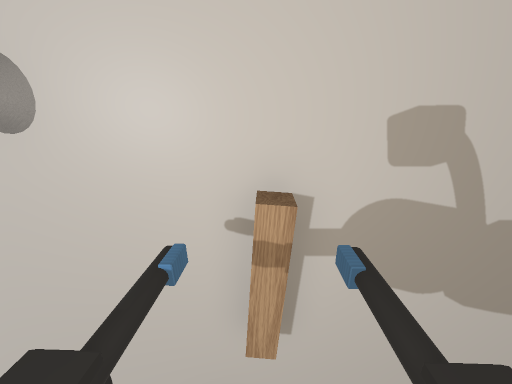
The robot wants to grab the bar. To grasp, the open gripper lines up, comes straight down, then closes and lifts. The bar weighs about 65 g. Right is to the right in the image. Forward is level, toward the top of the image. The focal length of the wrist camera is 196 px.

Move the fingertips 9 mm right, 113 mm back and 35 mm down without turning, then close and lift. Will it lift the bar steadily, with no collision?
Yes

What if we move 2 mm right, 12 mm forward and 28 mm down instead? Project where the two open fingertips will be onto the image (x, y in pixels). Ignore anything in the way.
(202, 214) and (326, 214)

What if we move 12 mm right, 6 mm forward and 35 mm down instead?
(219, 218) and (337, 218)

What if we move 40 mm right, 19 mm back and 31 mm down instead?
(256, 250) and (372, 251)

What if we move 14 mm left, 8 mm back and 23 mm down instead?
(180, 241) and (302, 242)

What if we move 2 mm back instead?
(187, 255) and (335, 256)

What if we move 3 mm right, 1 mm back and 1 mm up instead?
(192, 255) and (341, 256)

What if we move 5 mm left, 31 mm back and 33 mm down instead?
(200, 259) and (309, 260)

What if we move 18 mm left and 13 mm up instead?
(144, 267) and (308, 269)
